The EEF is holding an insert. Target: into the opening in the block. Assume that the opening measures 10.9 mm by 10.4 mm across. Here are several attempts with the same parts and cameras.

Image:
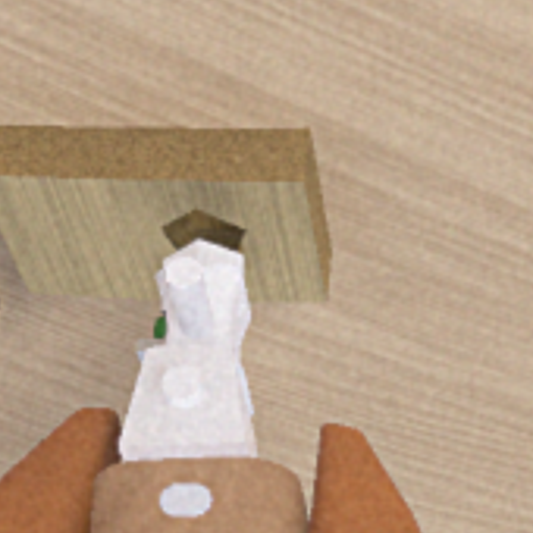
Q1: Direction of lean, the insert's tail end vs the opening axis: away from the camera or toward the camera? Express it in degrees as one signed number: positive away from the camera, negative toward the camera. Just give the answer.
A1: -2.1

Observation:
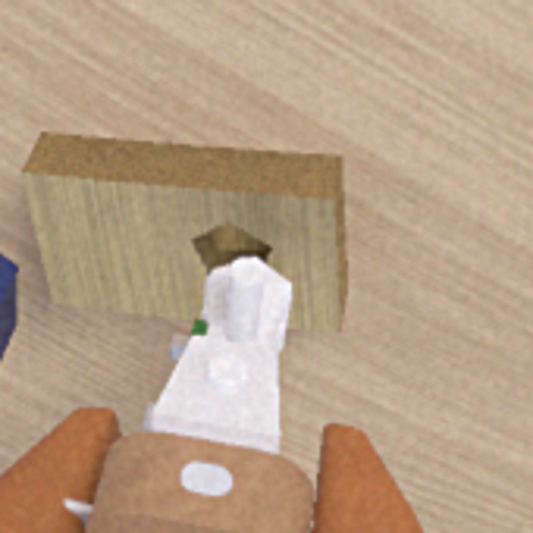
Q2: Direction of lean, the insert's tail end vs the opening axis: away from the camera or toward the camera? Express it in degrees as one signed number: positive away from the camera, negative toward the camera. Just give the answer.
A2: -0.7

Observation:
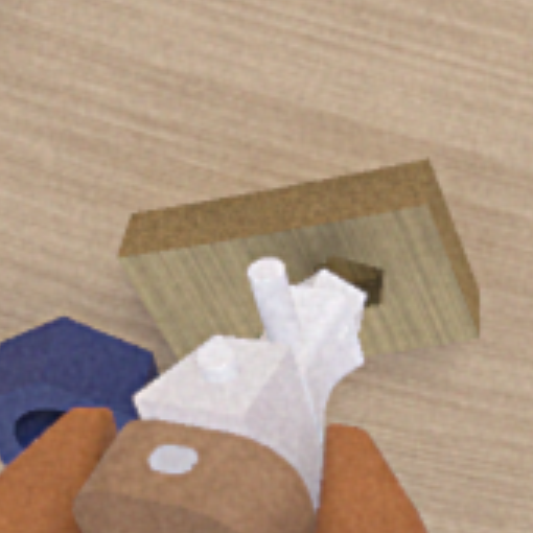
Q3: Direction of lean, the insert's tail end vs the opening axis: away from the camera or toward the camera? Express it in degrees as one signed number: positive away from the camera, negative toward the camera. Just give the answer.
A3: -1.5

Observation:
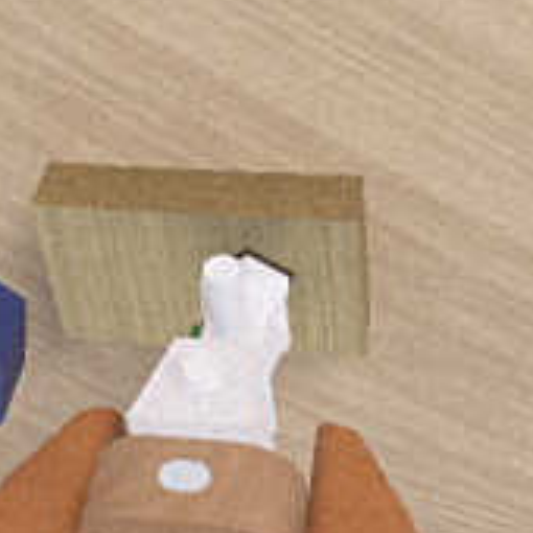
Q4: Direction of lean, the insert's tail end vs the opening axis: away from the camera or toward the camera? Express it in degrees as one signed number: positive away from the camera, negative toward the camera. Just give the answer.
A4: 0.0

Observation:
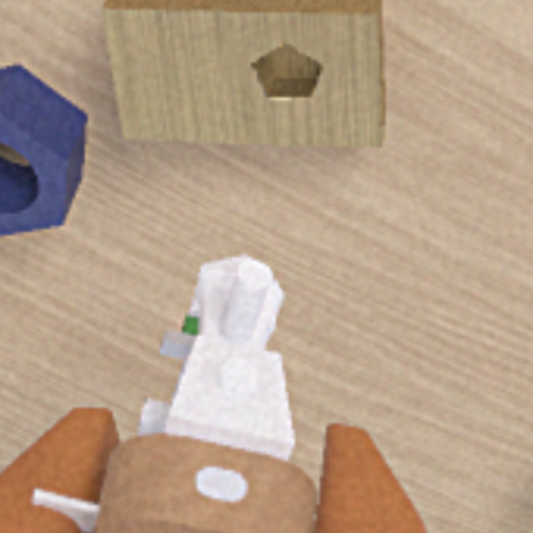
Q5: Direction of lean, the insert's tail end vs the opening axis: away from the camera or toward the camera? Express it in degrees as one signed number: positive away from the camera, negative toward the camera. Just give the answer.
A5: 0.5

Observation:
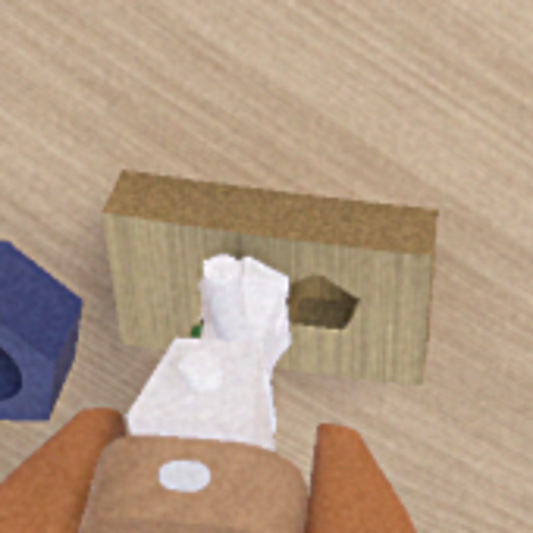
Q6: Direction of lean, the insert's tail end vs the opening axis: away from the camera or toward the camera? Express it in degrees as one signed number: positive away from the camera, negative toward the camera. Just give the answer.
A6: -1.1

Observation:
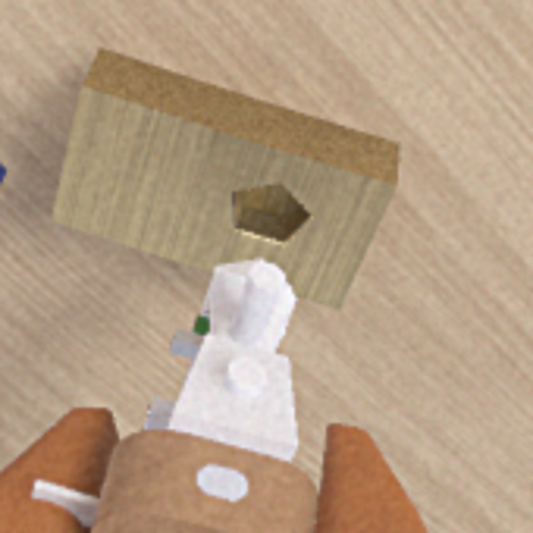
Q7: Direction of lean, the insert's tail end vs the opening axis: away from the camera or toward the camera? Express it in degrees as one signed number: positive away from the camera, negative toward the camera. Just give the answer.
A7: 0.0

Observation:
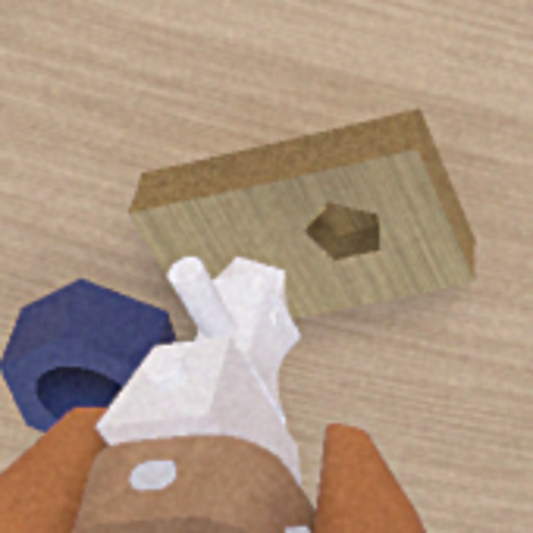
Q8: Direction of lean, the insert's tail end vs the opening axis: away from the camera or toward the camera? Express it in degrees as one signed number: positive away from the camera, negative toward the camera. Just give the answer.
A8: -0.1
